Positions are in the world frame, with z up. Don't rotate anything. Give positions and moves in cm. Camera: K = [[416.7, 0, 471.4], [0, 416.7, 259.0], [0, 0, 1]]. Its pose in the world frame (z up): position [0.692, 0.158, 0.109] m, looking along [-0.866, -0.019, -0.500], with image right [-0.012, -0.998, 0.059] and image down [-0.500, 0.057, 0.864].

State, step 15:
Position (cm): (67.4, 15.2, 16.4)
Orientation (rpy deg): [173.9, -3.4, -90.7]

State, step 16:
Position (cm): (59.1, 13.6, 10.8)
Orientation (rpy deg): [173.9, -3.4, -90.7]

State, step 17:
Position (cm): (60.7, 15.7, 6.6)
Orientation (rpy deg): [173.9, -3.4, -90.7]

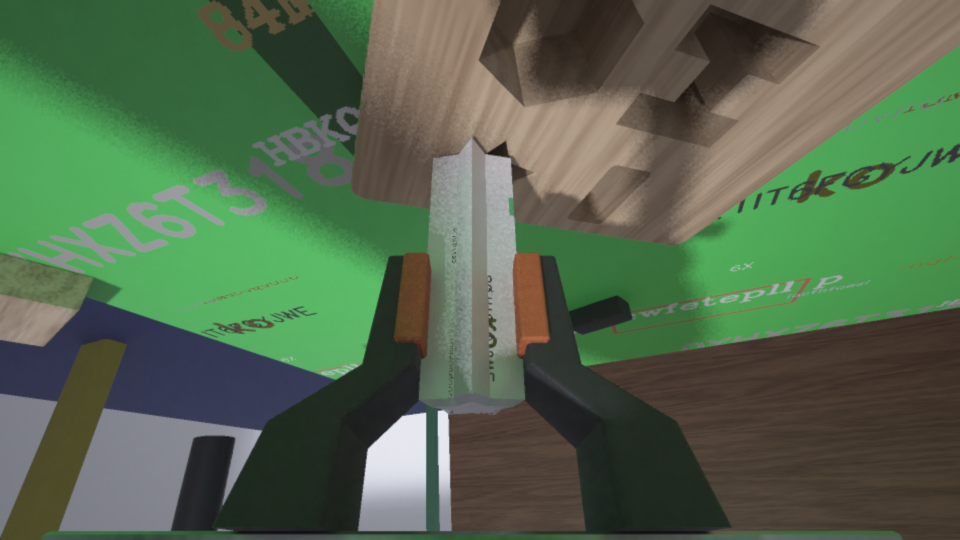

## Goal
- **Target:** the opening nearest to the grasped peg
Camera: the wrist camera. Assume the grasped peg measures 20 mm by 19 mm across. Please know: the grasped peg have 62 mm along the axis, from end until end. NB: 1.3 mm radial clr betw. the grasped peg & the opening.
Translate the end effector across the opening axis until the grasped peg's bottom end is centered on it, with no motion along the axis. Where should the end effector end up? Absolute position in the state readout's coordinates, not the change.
(60.1, 15.3, 6.6)
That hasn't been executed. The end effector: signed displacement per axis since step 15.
(-6.7, 0.5, -9.8)
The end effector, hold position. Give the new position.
(60.7, 15.7, 6.6)
